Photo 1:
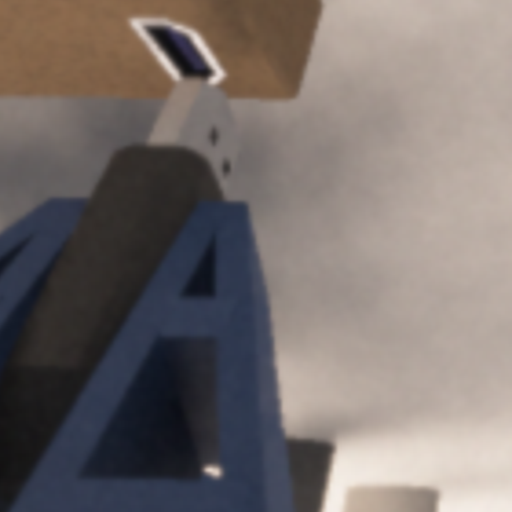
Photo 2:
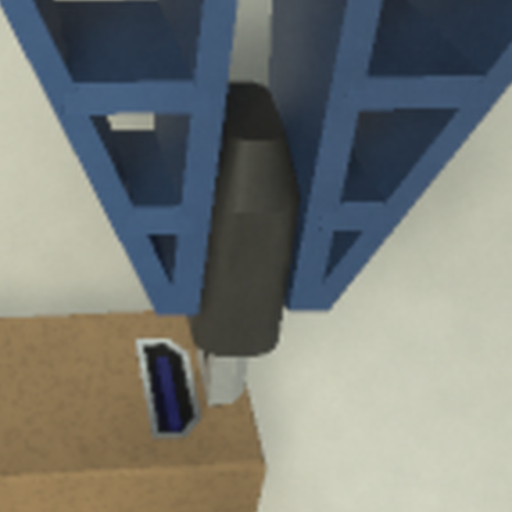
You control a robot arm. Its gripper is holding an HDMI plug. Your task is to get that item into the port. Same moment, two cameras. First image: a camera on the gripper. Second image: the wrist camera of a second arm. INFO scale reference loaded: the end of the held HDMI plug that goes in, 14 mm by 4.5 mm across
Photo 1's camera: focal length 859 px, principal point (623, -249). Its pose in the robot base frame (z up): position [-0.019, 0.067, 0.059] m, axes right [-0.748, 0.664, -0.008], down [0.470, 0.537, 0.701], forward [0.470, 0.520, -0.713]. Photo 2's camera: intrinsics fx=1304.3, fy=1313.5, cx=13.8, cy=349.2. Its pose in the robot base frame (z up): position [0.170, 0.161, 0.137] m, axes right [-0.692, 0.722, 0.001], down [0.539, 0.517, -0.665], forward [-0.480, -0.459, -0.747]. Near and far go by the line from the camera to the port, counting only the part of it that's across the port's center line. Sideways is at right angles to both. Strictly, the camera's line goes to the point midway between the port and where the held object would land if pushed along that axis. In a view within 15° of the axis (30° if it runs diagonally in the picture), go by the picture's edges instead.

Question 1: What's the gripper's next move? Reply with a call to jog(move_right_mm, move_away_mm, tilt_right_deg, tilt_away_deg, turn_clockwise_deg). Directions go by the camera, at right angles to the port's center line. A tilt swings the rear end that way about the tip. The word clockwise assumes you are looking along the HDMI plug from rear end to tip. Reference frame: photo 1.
jog(-5.5, 0.0, 4, 9, -2)
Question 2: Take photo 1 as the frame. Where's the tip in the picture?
(214, 115)
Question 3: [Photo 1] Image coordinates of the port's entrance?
(183, 53)
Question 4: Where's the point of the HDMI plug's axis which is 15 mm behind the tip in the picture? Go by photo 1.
(154, 256)
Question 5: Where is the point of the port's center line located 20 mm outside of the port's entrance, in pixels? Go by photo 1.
(107, 247)
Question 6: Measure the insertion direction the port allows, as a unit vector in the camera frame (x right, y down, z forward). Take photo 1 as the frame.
[0.01, -0.70, 0.71]
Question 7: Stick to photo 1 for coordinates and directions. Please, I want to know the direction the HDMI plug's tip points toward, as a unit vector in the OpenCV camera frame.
[0.00, -0.57, 0.82]
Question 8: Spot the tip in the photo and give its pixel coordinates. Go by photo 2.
(217, 367)
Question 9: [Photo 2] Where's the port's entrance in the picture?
(169, 386)
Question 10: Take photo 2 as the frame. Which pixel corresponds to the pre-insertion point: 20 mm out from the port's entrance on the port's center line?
(185, 270)
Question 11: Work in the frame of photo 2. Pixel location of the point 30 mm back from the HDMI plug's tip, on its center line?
(244, 143)
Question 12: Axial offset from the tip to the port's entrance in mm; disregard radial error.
6.0 mm
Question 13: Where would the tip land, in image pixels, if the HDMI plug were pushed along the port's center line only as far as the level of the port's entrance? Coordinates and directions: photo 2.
(212, 399)
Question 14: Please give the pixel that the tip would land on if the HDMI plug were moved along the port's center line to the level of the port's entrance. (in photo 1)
(232, 63)
